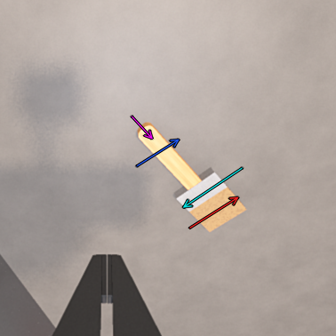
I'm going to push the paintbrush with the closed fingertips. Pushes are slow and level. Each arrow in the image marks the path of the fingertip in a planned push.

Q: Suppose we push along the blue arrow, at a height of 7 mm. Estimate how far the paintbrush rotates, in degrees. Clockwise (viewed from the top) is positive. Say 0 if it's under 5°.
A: 21
